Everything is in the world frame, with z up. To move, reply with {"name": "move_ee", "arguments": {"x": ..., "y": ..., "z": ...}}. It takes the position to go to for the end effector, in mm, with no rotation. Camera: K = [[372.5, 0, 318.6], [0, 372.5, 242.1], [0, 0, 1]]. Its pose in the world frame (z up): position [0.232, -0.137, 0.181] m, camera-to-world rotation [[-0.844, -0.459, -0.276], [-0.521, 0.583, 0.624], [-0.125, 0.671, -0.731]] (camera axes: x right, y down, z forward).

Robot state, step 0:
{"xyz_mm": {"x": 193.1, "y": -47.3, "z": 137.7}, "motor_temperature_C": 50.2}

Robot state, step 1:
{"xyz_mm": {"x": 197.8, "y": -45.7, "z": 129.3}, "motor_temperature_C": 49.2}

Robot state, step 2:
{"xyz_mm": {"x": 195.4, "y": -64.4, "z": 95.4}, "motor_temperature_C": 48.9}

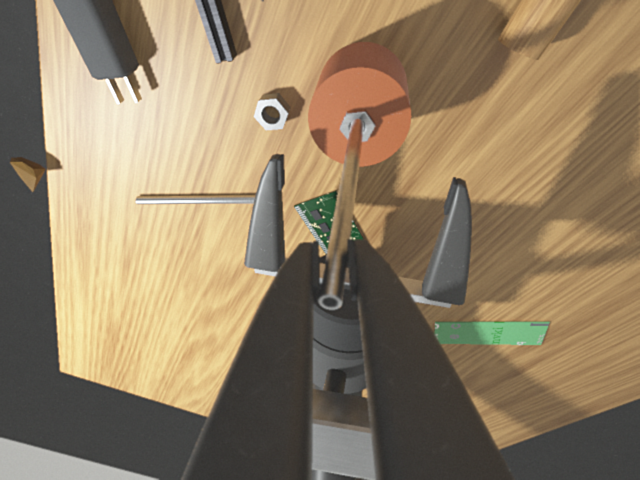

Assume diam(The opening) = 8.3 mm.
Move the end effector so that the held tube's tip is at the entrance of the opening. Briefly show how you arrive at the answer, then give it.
Now at {"x": 195.4, "y": -64.4, "z": 95.4}
Move by {"x": -1.7, "y": 2.9, "z": -3.6}
x: 195.4 - 1.7 = 193.7
y: -64.4 + 2.9 = -61.5
z: 95.4 - 3.6 = 91.8
=> {"name": "move_ee", "arguments": {"x": 193.7, "y": -61.5, "z": 91.8}}
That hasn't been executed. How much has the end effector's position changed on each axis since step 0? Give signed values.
{"x": 2.3, "y": -17.1, "z": -42.3}
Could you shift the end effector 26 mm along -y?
{"name": "move_ee", "arguments": {"x": 195.4, "y": -90.4, "z": 95.4}}
